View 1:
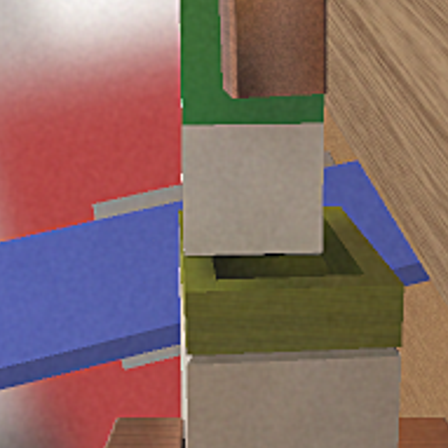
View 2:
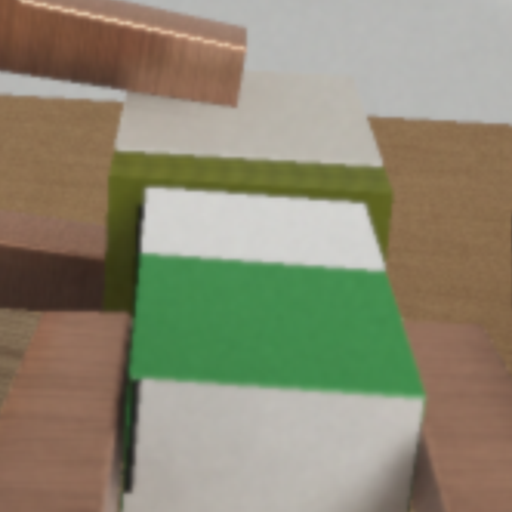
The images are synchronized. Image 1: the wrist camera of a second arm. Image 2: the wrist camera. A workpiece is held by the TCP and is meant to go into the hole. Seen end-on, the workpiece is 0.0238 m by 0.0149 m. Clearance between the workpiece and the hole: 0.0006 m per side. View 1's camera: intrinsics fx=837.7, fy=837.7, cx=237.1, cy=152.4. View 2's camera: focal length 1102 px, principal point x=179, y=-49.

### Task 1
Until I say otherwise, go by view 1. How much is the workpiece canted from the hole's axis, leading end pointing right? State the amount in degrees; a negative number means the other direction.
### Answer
0
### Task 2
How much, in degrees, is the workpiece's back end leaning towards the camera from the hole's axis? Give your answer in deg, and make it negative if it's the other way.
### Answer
-1
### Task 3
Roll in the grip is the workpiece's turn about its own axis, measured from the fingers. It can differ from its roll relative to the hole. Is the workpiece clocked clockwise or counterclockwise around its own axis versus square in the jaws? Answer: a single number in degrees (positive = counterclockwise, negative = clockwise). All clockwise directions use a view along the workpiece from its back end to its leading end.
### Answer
-3
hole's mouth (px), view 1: x=275, y=242
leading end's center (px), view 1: x=244, y=226
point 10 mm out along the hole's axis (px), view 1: x=276, y=162
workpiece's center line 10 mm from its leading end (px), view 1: x=244, y=145
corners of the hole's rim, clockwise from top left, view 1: x=203, y=216, x=321, y=213, x=365, y=274, x=216, y=279
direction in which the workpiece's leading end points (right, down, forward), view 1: [0.00, 0.98, 0.18]
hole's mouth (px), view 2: x=244, y=276
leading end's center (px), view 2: x=249, y=256
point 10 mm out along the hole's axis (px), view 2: x=246, y=326
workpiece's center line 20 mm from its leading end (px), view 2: x=259, y=364
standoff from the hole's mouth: 0.2 cm
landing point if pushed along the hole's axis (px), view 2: x=249, y=247
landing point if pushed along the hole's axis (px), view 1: x=244, y=242
